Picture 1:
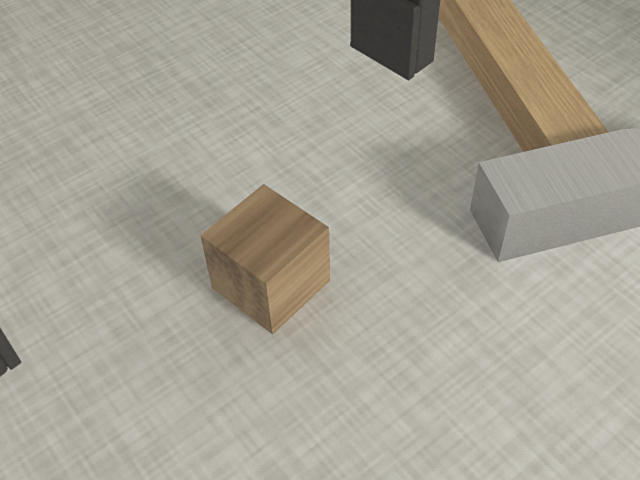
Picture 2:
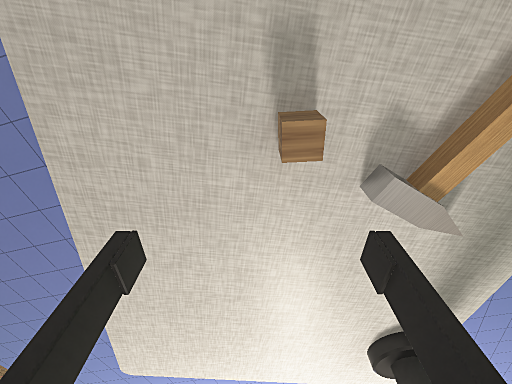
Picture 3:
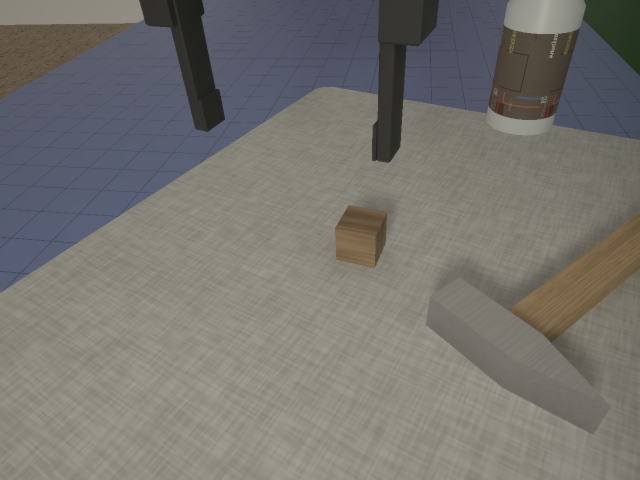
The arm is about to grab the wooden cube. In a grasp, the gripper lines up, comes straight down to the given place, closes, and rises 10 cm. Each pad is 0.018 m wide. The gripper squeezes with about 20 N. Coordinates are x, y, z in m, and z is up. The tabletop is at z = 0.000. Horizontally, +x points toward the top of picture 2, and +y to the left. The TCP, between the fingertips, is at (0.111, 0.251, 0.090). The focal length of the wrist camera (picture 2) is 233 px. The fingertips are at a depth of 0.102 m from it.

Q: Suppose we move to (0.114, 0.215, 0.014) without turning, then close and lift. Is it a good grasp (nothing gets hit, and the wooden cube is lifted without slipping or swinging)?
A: No

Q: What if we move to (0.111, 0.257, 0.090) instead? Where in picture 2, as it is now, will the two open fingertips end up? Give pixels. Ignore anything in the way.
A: (129, 245) and (350, 245)

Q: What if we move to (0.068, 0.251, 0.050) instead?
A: (182, 249) and (325, 249)

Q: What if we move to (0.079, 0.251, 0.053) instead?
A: (178, 241) and (329, 241)

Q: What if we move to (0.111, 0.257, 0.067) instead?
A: (149, 214) and (335, 214)

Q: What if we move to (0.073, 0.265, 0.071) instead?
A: (148, 269) and (312, 268)

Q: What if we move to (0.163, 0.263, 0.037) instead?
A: (137, 99) and (324, 100)

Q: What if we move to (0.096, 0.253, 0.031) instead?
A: (181, 200) and (322, 200)
